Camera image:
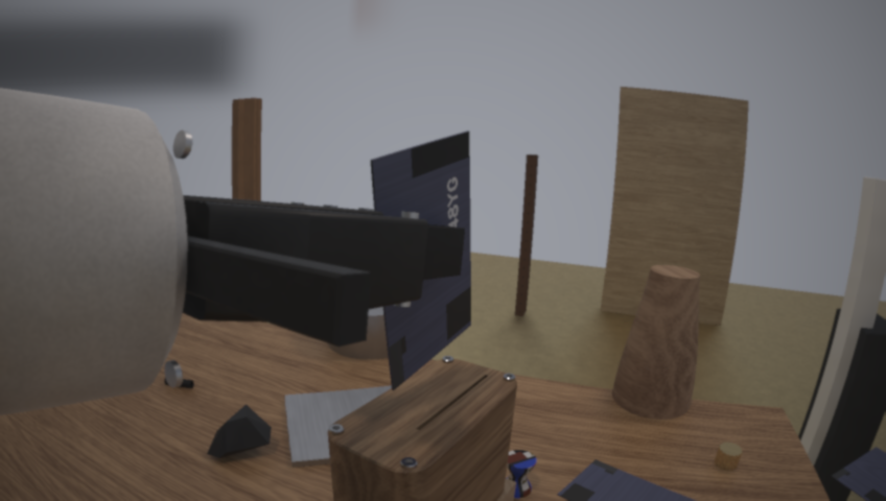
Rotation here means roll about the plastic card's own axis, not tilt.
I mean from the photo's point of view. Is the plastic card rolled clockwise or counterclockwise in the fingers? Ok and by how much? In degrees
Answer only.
clockwise, 3.3°
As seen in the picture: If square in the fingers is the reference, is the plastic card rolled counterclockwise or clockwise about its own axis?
clockwise
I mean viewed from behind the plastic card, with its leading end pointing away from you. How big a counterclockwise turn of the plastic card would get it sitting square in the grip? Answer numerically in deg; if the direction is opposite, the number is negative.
+3.3
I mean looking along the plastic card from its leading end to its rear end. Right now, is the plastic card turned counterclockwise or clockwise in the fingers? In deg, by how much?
counterclockwise, 3.3°
